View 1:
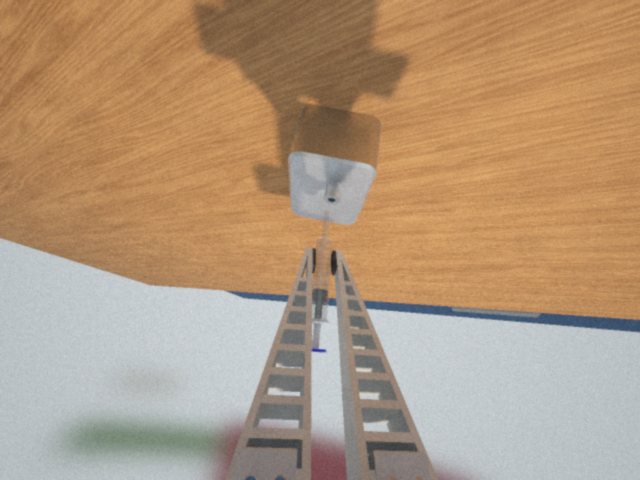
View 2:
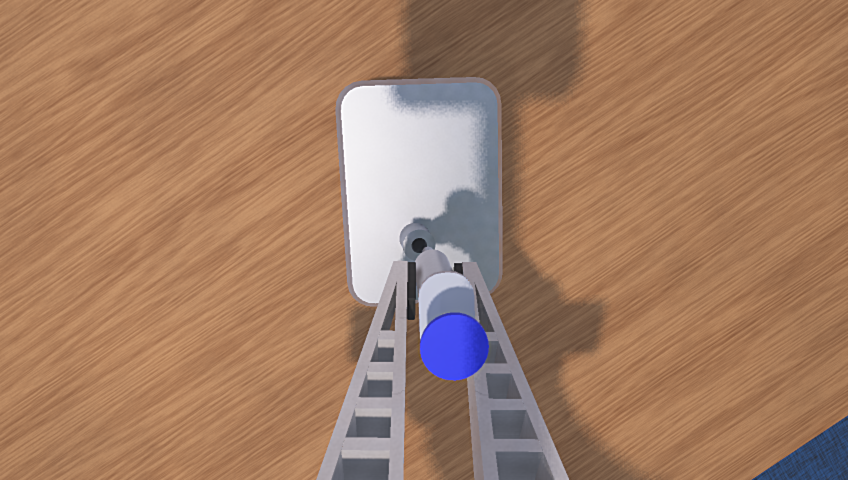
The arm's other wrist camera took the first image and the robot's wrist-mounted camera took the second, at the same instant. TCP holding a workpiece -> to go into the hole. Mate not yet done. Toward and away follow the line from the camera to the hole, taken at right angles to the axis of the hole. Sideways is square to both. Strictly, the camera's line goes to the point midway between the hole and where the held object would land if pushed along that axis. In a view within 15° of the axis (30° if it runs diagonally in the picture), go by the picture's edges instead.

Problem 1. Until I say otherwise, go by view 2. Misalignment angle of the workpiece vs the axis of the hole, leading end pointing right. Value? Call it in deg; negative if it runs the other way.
3
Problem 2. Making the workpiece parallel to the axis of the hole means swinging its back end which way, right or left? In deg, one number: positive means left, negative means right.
-3
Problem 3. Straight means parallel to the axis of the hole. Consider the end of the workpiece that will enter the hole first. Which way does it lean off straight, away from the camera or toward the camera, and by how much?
Away from the camera, 4°
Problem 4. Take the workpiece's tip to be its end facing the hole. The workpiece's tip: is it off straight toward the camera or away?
Away, by 4°.
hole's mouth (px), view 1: [331, 200]
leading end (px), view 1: [327, 212]
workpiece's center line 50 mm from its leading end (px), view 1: [320, 285]
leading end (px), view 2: [428, 252]
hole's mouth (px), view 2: [419, 245]
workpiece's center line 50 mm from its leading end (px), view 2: [439, 293]
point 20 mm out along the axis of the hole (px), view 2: [427, 259]
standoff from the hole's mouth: 10.3 mm
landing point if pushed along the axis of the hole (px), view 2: [423, 245]
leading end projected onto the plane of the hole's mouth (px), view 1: [329, 199]
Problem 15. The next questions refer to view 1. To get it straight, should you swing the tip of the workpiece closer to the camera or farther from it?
farther
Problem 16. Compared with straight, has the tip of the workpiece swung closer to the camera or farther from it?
closer
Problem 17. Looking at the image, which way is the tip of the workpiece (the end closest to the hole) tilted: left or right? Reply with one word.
left
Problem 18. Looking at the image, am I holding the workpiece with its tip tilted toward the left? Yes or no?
Yes
